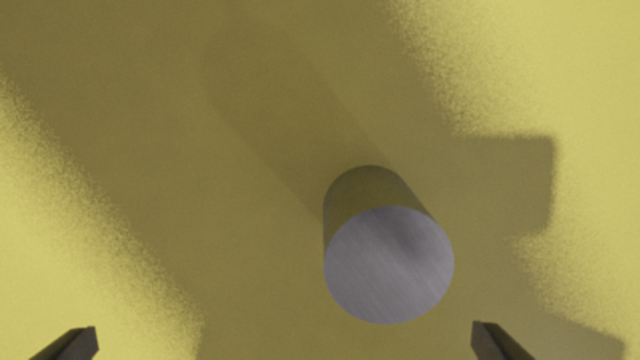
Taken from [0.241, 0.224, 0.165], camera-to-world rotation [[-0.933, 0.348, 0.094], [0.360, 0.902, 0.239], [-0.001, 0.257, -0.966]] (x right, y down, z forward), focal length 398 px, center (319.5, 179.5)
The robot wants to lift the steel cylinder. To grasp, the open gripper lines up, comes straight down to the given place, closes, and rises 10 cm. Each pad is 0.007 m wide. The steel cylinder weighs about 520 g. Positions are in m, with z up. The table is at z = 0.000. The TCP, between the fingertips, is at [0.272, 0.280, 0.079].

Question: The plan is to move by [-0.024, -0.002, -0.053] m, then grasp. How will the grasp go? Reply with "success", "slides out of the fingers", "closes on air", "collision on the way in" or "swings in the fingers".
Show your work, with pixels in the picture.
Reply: Open fingertips: [229, 221] and [479, 218]
Their height above the table: 0.026 m
Way in: clear.
The fingers overlap it by 0.028 m from their tips.
Width at the pads: 0.039 m
Once gripped, the pads press on it about 10° from head-on.
Weight: about 520 g
Center of mass: [376, 233], 0.005 m horizontally from the middle of where it's gripped
The pads can hold that.
Answer: success

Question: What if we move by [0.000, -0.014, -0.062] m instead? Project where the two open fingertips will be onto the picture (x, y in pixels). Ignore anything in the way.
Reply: [166, 206] and [402, 203]

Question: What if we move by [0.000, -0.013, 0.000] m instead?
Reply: [71, 292] and [455, 287]

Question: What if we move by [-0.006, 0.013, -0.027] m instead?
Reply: [179, 309] and [467, 306]

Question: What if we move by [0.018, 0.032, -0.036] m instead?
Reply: [153, 359] and [410, 356]

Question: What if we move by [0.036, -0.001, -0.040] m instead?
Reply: [69, 294] and [330, 291]

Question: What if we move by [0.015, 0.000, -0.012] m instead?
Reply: [75, 326] and [404, 322]
